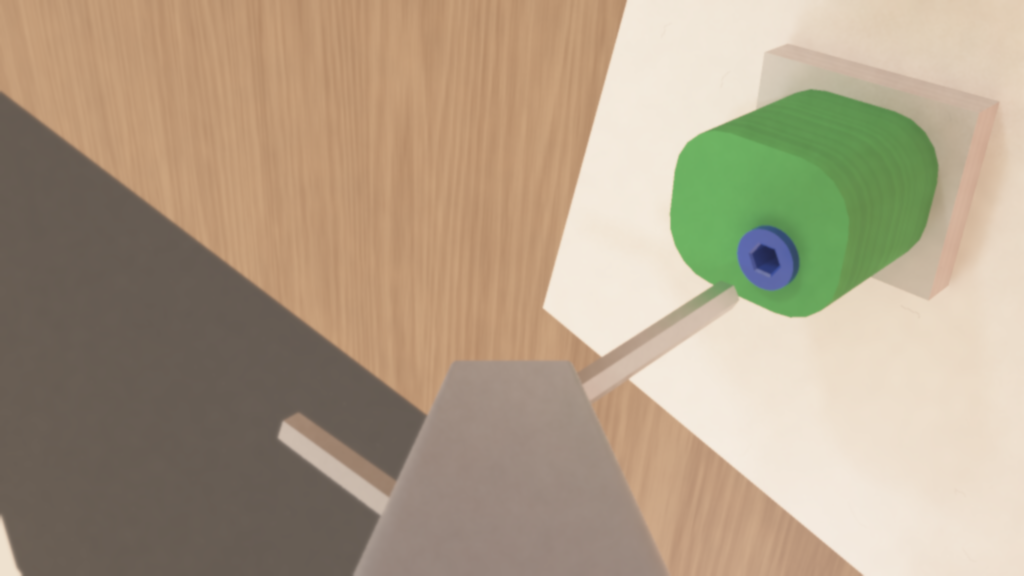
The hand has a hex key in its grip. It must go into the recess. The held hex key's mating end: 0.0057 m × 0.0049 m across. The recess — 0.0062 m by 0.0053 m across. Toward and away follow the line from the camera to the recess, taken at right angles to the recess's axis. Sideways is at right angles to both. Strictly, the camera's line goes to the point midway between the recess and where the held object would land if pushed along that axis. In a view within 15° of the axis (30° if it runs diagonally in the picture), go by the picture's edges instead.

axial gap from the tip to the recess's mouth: 11.4 mm
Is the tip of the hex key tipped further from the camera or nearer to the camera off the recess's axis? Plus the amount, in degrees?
nearer, 2 degrees
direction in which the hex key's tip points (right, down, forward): [0.71, -0.39, 0.59]
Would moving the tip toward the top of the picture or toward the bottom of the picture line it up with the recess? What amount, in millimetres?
up, 1.9 mm
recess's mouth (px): (764, 260)
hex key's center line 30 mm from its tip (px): (619, 365)
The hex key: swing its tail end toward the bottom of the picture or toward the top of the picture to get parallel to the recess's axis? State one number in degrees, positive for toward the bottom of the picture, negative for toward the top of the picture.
-2
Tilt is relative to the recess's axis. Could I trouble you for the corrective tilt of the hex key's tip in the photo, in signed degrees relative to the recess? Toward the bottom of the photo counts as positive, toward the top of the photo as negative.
+2°
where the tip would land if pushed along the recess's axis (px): (763, 272)
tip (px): (727, 293)
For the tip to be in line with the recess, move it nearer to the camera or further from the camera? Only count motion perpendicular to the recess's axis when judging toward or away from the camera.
nearer
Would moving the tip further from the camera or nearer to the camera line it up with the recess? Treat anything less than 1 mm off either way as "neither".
nearer
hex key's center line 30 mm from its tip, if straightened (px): (620, 358)
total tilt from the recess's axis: 2 degrees
